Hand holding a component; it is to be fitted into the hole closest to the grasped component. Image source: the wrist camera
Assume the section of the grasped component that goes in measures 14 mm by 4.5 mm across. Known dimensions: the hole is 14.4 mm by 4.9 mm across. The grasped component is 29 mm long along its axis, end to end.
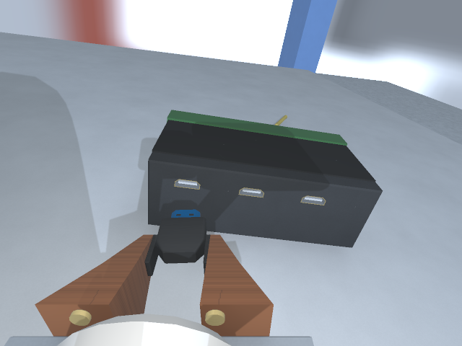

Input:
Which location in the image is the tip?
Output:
[186, 213]
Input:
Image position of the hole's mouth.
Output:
[187, 184]
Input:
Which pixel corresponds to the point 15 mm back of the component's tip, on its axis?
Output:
[183, 233]
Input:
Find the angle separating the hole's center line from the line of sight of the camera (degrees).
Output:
34
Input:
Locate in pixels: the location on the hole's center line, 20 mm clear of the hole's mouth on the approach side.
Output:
[182, 205]
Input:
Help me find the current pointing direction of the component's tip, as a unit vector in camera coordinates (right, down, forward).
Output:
[-0.05, -0.49, 0.87]
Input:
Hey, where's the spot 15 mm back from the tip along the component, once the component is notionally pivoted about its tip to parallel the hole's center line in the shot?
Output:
[181, 234]
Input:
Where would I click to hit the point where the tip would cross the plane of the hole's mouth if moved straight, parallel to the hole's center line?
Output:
[192, 182]
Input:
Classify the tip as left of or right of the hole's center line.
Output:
right
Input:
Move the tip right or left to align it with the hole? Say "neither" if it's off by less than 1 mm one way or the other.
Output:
left
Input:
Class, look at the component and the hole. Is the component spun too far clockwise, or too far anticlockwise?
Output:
anticlockwise
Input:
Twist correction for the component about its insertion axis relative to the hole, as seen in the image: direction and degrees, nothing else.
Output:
clockwise 9°
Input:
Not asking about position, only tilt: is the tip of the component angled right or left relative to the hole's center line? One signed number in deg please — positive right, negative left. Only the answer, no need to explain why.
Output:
-2
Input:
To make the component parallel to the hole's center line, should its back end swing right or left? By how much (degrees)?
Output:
2 deg left
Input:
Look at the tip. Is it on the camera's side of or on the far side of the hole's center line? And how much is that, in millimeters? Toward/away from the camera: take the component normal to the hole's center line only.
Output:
2 mm to the camera's side
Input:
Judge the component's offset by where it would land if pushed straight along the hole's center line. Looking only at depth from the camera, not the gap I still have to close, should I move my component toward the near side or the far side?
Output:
Toward the far side.
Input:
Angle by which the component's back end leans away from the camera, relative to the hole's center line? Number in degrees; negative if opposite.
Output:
-2
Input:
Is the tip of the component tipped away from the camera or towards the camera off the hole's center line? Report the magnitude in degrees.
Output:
2 deg away
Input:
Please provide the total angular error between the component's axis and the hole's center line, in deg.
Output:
3
